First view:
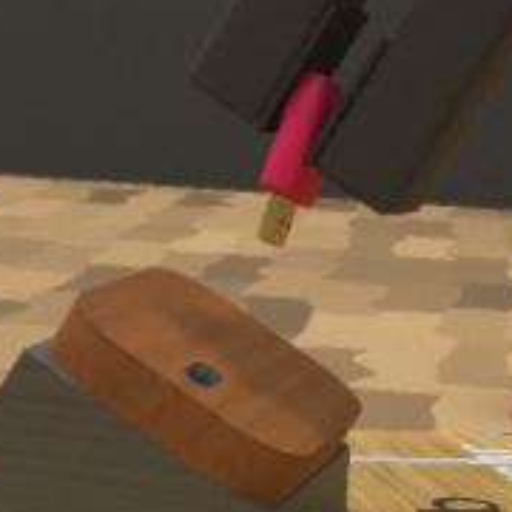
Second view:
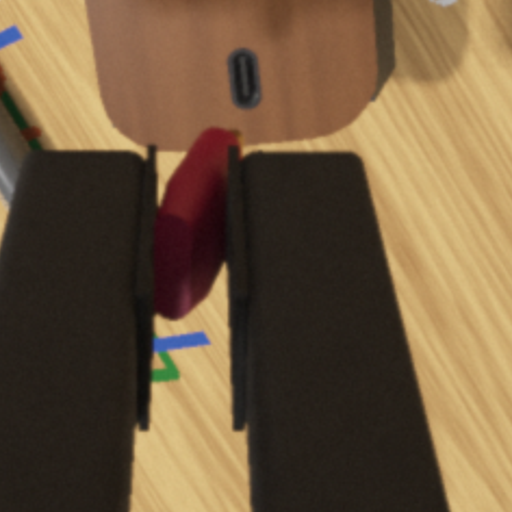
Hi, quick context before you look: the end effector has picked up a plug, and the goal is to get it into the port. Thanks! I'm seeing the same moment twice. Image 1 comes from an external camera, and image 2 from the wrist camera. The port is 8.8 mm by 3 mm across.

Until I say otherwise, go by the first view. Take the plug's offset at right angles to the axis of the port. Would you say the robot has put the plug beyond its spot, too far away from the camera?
Yes

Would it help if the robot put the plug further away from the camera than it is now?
No

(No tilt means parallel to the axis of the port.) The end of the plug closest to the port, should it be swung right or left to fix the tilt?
It should be swung left.

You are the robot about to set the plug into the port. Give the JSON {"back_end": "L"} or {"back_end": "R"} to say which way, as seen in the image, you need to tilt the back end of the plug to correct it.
{"back_end": "R"}

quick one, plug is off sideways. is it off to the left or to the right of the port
to the left

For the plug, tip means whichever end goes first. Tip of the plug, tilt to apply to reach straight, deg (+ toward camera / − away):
-16.2°

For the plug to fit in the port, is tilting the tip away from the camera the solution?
Yes

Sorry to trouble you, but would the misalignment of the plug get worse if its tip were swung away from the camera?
No
